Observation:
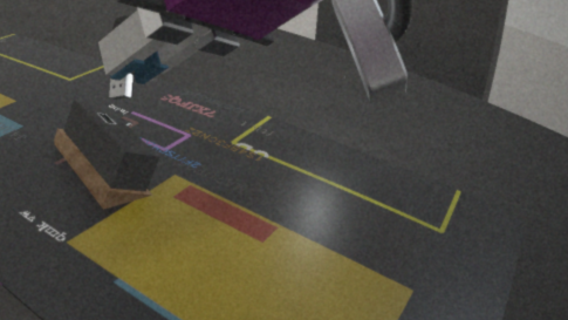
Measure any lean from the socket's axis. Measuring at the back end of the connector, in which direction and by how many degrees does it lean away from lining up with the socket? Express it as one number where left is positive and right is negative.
+14.2°
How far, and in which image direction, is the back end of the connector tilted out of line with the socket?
14.2° to the left
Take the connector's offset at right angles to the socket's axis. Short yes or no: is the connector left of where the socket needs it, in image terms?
No
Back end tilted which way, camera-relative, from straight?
Away from the camera.
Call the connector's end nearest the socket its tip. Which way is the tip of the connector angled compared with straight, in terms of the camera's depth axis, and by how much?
Toward the camera, 27.0°
